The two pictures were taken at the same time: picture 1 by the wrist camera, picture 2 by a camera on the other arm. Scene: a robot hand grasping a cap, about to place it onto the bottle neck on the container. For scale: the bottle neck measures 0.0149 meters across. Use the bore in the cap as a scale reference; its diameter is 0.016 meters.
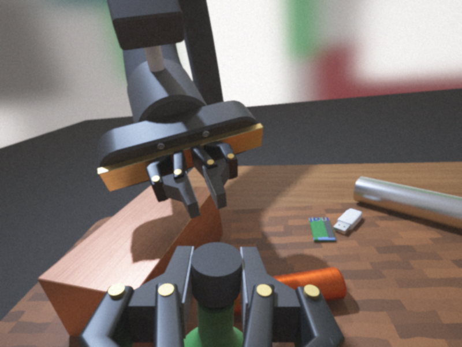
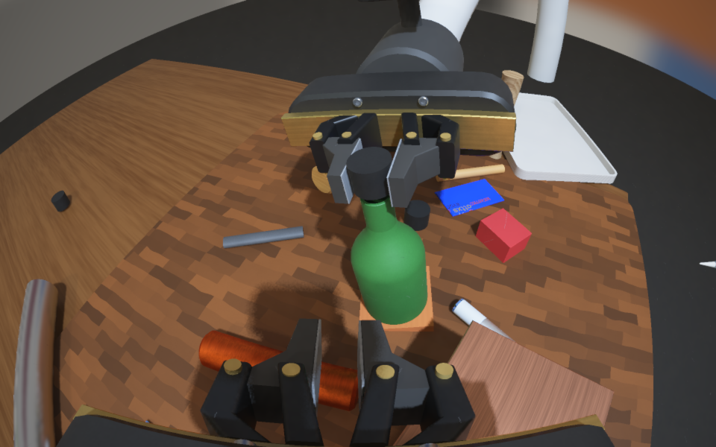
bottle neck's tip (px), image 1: (216, 297)
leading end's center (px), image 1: (216, 287)
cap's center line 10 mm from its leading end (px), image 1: (216, 267)
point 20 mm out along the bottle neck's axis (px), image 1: (216, 256)
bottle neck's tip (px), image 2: (375, 194)
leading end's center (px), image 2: (374, 186)
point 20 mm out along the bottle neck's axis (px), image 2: (368, 158)
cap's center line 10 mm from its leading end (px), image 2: (370, 168)
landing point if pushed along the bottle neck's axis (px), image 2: (375, 194)
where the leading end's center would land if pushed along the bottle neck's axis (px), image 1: (216, 297)

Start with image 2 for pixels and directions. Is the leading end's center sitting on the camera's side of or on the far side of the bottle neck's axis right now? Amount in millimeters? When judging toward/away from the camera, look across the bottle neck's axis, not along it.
camera's side, 0.1 mm

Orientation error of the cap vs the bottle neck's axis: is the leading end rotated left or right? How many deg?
0°
